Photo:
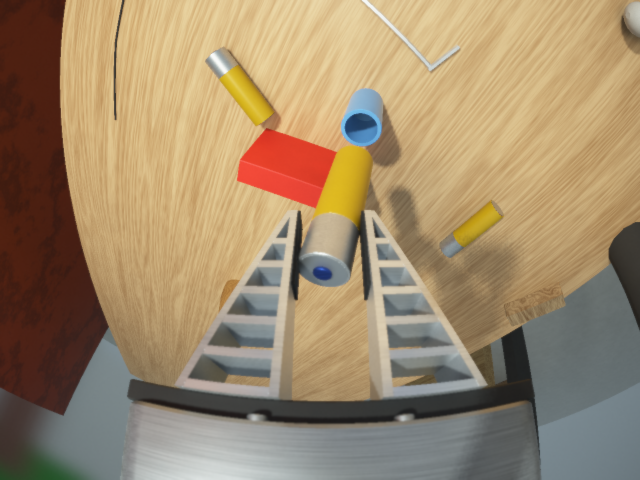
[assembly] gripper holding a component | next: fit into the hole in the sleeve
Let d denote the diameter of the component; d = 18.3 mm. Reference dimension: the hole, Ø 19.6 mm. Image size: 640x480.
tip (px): (353, 161)
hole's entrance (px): (361, 128)
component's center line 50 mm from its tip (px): (332, 238)
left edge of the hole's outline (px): (344, 125)
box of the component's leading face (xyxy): [335, 144, 373, 177]
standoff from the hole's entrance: 42.6 mm
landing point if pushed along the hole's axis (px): (361, 127)
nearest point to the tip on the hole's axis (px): (353, 162)
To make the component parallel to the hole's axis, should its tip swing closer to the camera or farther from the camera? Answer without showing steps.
farther
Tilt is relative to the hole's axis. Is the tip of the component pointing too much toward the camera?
Yes
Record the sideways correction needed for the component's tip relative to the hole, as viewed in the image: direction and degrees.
Left, 2°
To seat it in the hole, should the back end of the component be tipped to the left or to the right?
right
